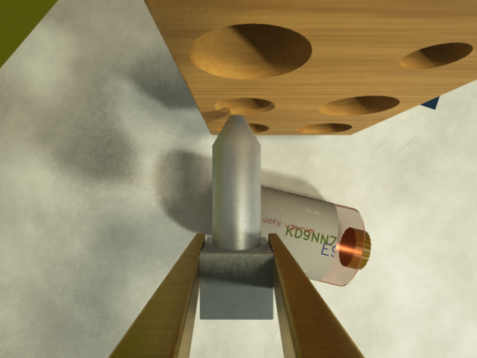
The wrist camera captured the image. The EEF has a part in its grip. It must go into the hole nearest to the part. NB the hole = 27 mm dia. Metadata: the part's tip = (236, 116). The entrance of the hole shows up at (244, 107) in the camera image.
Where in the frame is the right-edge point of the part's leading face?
(243, 116)
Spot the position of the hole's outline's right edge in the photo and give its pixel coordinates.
(271, 106)
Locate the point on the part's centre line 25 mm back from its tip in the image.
(236, 164)
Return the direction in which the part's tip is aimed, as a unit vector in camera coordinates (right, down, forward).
[0.00, -1.00, -0.02]
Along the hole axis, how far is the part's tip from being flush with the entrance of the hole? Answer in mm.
3.9 mm
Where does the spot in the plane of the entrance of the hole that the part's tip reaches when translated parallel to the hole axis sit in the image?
(236, 109)
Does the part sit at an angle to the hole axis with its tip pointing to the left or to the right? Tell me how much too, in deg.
0°
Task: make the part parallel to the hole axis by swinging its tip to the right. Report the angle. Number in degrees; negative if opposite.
0
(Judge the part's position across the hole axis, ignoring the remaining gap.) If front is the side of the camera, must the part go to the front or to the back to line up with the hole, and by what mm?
To the front, 4.3 mm.
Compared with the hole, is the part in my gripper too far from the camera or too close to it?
It's too far from the camera.
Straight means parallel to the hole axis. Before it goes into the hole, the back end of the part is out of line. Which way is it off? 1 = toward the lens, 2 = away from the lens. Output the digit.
2
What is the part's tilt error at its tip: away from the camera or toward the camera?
The tip is off by 2° toward the camera.
